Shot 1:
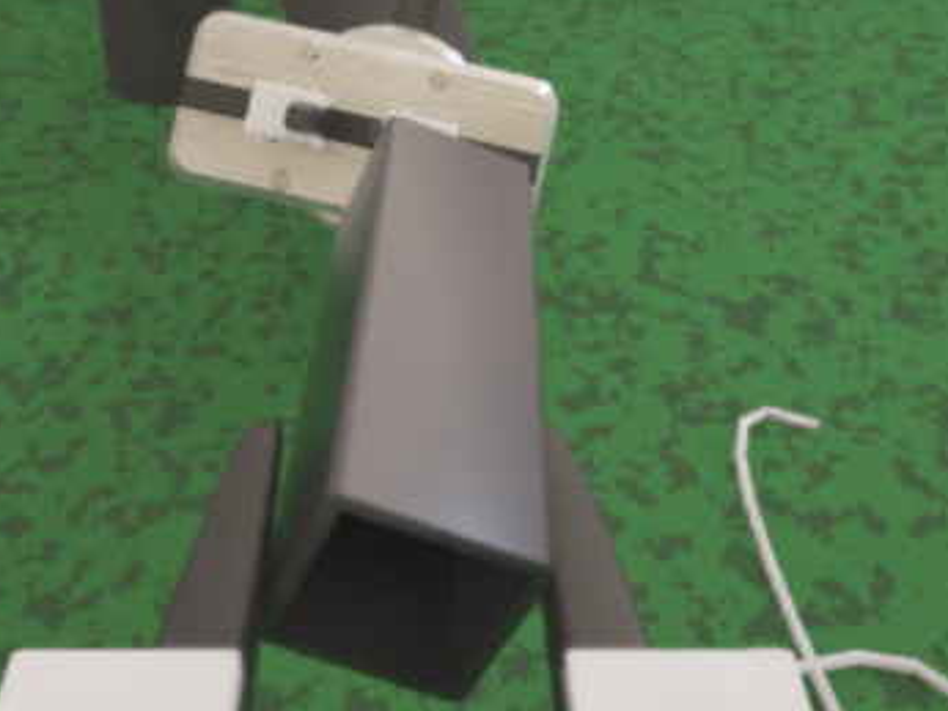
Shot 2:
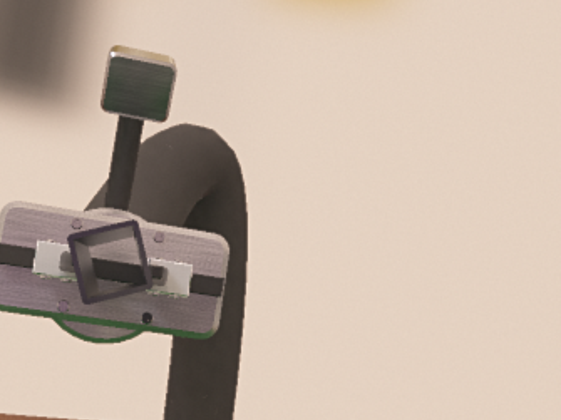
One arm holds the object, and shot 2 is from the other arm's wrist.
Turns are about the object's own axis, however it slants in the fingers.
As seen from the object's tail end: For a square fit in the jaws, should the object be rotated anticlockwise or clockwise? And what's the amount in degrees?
22 degrees anticlockwise
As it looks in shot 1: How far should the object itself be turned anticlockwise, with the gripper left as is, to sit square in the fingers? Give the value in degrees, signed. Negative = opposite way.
22
